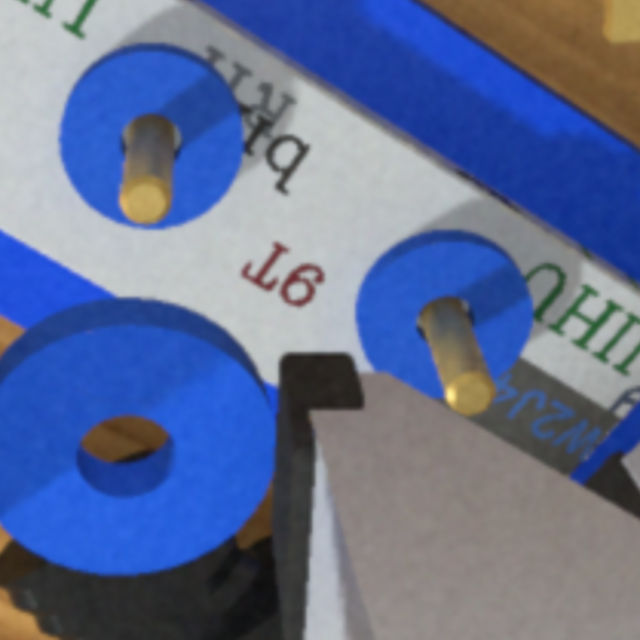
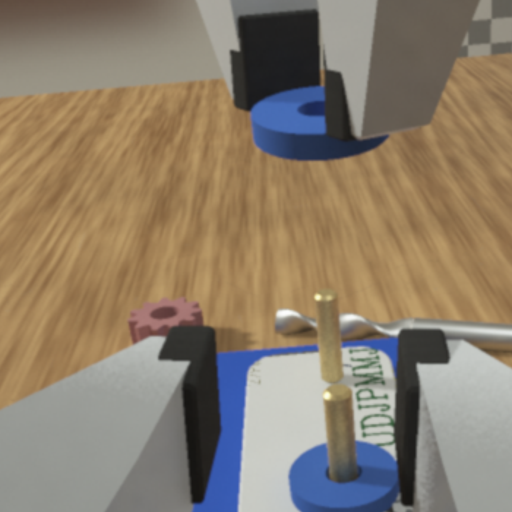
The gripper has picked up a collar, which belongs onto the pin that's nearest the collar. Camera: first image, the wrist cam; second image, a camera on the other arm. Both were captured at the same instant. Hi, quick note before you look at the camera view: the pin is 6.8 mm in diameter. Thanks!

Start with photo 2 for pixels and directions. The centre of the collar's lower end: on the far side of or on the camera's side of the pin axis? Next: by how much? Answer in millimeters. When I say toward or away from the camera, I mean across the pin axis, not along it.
0.5 mm to the far side

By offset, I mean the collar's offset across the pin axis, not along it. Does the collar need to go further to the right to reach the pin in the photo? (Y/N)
N

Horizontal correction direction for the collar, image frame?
left

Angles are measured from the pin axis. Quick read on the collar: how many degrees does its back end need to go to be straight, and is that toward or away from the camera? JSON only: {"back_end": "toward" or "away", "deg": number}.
{"back_end": "away", "deg": 7}

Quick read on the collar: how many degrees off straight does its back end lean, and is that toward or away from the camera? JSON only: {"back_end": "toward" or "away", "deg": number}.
{"back_end": "toward", "deg": 7}
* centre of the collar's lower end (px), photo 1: x=123, y=424
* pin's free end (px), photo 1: x=145, y=202
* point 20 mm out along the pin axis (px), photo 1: x=139, y=266
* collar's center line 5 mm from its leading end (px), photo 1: x=126, y=455
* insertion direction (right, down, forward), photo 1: [0.02, -0.48, 0.87]
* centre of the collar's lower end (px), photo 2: x=321, y=134
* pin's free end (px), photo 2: x=337, y=389
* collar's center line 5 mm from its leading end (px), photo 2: x=320, y=109
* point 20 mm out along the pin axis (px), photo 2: x=331, y=309
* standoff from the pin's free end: 57.4 mm
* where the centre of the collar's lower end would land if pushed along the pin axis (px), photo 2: x=340, y=387
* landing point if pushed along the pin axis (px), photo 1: x=145, y=195
